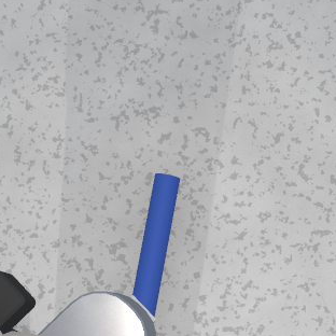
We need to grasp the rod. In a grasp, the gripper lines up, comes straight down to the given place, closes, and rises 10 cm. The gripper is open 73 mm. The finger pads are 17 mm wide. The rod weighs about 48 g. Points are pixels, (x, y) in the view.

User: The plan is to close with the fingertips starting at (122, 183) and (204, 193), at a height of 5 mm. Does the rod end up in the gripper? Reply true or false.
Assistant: true
